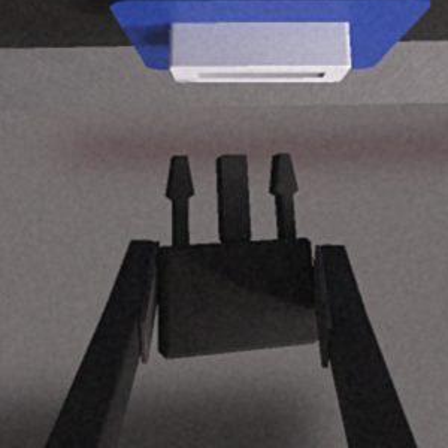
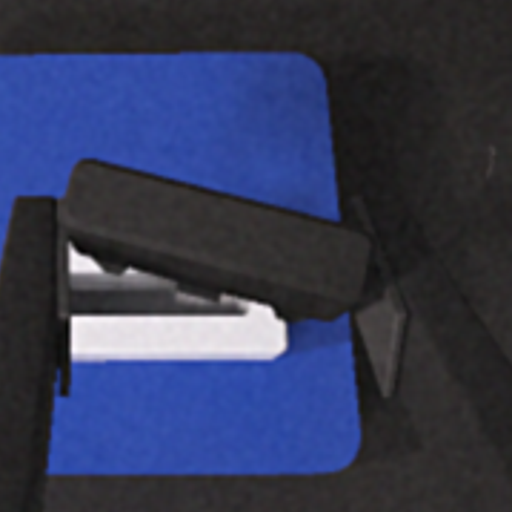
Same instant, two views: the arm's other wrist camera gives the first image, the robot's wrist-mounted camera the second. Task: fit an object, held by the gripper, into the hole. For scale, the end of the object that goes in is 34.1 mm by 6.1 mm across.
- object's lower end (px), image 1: (231, 155)
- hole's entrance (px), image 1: (258, 75)
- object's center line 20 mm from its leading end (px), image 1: (234, 238)
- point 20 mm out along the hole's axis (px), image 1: (260, 150)
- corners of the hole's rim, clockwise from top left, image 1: (192, 72), (326, 72), (322, 77), (194, 78)
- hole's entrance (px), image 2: (145, 293)
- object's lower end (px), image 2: (201, 278)
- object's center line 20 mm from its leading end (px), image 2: (207, 257)
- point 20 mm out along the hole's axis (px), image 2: (151, 273)
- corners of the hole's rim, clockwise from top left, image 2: (42, 271), (248, 270), (251, 316), (42, 317)
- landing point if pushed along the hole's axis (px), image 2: (190, 298)
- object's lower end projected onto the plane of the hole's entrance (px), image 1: (231, 74)

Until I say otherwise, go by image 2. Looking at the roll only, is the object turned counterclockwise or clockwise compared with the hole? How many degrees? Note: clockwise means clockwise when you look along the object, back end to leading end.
16 degrees clockwise

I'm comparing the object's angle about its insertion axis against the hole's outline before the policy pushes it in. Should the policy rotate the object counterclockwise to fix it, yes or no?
Yes.

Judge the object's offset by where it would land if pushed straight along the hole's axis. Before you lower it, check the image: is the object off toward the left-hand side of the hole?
No

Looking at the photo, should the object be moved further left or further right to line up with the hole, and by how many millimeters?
Further left, 7.6 mm

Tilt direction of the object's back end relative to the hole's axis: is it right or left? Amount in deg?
3 degrees left

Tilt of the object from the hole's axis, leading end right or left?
right

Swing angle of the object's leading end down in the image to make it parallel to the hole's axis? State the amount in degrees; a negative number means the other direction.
+1

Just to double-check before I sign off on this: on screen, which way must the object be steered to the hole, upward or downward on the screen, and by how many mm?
Upward, 0.9 mm

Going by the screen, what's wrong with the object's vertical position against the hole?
It's low

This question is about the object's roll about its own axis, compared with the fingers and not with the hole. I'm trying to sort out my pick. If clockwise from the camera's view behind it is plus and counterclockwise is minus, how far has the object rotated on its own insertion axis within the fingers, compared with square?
16°

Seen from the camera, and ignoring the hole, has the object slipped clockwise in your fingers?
Yes
